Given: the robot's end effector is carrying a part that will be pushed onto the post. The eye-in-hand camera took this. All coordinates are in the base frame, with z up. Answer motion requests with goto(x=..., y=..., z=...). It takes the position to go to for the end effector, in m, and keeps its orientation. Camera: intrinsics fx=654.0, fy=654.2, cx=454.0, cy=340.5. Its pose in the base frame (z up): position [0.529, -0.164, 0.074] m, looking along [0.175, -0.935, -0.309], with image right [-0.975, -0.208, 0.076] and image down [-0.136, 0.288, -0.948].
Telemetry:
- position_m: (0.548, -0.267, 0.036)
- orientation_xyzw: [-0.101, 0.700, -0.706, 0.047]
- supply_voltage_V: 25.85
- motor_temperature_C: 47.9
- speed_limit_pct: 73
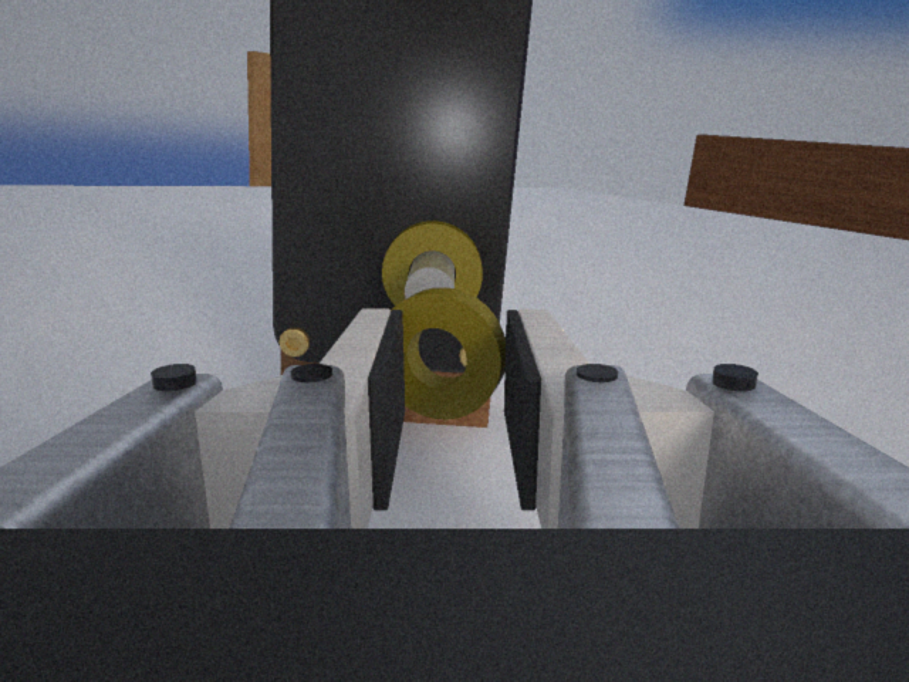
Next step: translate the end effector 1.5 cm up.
goto(x=0.548, y=-0.267, z=0.051)
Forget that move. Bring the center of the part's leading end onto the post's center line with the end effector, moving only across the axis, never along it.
goto(x=0.552, y=-0.266, z=0.042)
